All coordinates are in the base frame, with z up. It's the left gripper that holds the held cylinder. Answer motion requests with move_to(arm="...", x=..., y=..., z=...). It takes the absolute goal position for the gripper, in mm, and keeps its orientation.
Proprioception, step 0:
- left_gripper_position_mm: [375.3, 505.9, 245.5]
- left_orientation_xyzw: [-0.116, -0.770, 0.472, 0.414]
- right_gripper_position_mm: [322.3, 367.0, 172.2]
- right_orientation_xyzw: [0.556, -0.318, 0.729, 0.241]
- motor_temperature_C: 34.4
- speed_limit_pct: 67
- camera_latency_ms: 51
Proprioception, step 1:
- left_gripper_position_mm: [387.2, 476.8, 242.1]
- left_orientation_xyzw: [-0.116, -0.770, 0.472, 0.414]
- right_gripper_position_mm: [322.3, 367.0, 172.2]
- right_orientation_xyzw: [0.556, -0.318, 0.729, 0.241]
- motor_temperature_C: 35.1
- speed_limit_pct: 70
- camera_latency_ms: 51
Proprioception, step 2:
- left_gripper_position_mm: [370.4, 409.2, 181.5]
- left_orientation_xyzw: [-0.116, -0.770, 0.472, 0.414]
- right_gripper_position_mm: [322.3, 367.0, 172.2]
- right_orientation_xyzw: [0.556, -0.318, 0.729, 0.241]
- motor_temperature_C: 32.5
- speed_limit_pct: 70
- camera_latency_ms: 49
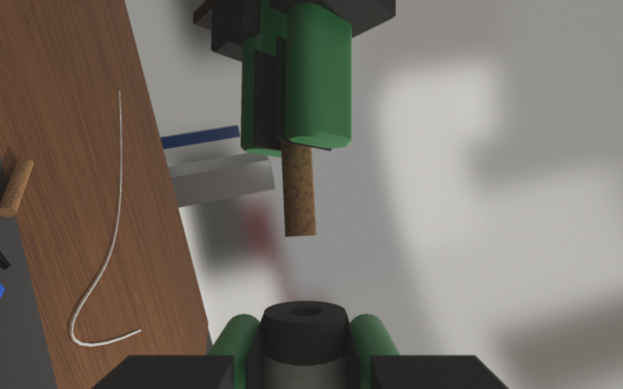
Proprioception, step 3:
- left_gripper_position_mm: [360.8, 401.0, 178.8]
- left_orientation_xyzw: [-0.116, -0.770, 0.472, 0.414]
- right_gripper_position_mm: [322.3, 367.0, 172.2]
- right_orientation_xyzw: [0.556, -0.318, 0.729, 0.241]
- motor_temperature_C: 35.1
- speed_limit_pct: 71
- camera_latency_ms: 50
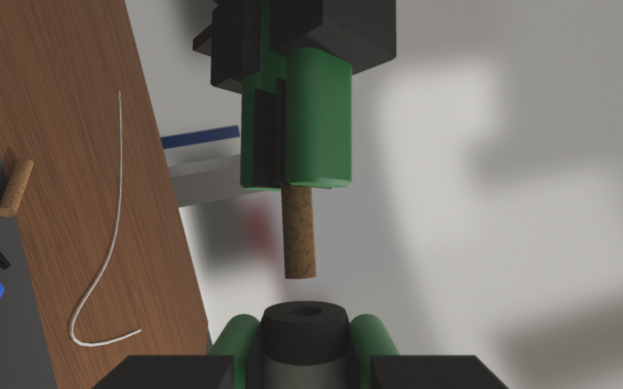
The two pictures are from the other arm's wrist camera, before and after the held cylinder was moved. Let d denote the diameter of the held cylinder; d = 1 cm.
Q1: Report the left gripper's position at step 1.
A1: [387.2, 476.8, 242.1]

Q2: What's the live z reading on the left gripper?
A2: 178.8 mm
